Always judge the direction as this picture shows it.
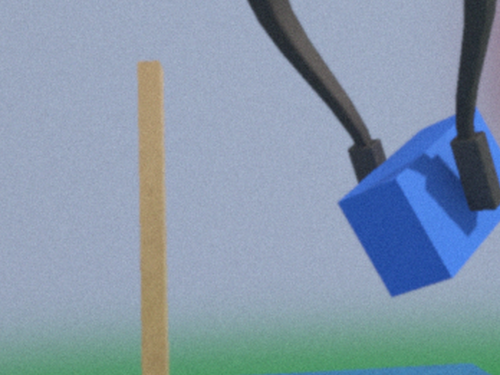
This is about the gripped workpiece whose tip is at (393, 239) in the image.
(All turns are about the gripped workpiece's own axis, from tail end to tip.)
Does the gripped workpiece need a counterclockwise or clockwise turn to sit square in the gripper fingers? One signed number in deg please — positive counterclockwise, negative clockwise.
-16
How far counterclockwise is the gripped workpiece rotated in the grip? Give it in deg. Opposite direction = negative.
16
